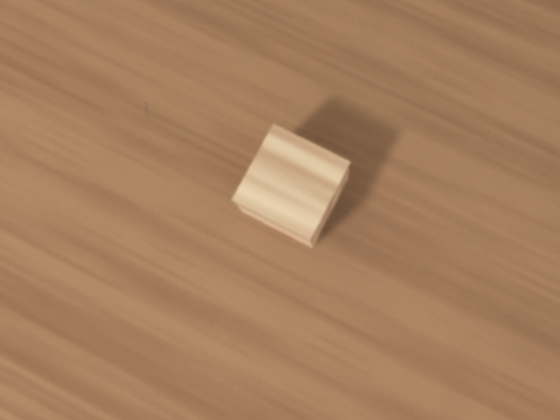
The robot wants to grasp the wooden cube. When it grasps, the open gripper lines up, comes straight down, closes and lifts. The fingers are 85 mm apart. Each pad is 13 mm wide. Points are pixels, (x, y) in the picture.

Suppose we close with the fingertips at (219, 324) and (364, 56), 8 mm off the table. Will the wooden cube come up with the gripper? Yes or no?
Yes
